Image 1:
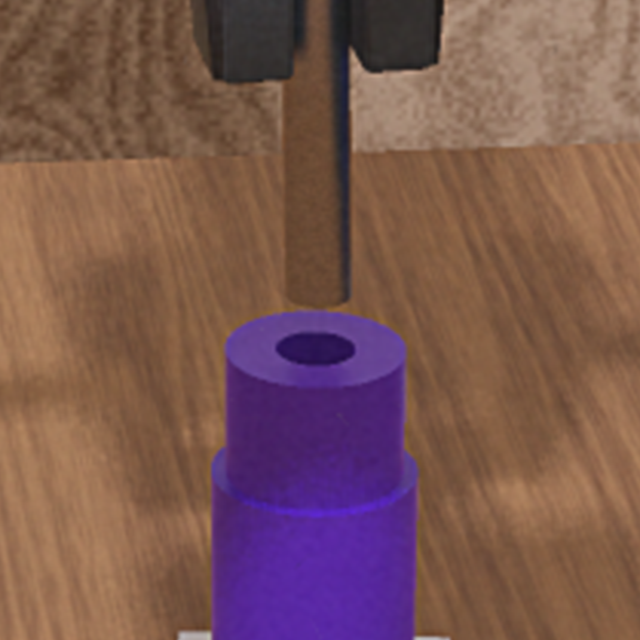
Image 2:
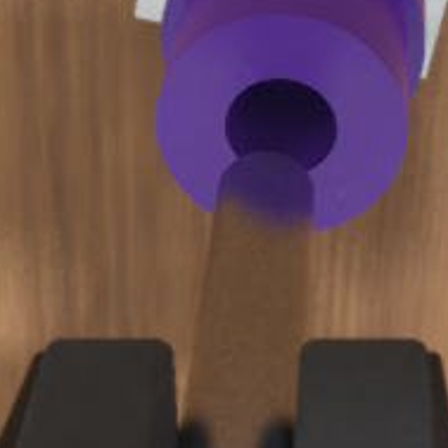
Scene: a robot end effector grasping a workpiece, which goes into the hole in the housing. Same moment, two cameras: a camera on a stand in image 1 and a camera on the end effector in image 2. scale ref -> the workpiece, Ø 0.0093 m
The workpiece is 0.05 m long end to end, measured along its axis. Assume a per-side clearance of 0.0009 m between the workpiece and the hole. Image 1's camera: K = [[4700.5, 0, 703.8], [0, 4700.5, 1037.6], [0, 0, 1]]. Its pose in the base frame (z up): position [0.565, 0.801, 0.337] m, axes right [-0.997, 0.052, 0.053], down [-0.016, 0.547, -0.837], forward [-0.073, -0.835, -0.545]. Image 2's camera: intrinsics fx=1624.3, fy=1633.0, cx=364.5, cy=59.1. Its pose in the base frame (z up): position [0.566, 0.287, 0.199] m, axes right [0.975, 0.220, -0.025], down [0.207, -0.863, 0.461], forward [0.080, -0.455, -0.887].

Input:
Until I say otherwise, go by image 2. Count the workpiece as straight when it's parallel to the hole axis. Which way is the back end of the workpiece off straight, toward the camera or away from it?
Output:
Toward the camera, by 2°.
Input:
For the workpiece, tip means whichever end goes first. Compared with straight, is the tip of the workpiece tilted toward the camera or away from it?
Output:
The tip is tilted 2° away from the camera.
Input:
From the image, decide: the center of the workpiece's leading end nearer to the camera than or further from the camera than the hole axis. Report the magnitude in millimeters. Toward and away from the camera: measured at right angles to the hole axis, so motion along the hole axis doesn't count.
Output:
Further, 3.5 mm
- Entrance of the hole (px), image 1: [315, 348]
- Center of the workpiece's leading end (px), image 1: [318, 293]
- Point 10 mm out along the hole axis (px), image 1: [316, 281]
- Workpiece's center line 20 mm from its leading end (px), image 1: [317, 158]
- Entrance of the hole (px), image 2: [281, 128]
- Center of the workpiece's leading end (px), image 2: [266, 193]
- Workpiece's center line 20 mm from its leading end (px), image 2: [253, 314]
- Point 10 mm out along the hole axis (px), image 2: [273, 182]
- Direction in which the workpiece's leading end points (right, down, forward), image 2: [0.00, -0.44, 0.90]
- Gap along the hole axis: 6.6 mm
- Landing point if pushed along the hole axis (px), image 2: [271, 157]
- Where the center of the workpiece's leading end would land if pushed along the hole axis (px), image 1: [318, 337]
